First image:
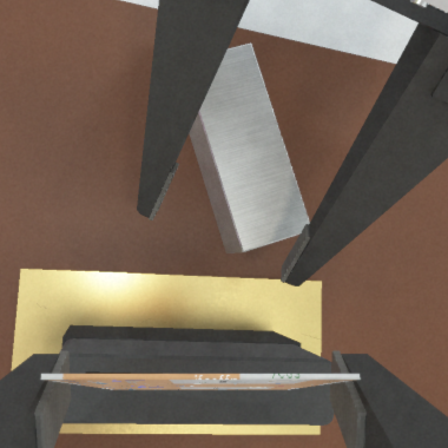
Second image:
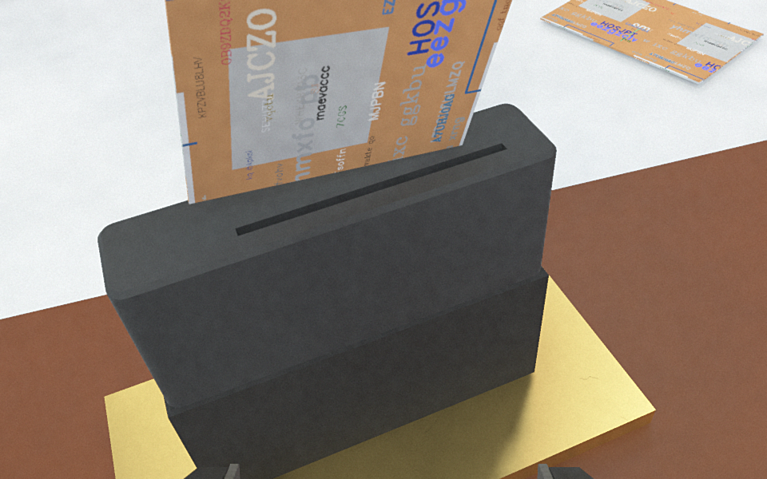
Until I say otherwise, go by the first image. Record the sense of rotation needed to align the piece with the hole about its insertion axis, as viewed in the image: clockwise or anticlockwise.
clockwise
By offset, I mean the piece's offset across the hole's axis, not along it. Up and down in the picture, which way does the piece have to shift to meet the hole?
Up
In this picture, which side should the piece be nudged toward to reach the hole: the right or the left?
It should be nudged toward the left.
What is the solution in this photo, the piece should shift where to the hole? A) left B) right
A
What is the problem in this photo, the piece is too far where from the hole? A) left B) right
B
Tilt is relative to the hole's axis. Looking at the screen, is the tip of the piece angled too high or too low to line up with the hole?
Too low
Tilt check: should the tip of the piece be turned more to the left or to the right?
left
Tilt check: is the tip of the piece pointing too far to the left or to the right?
right
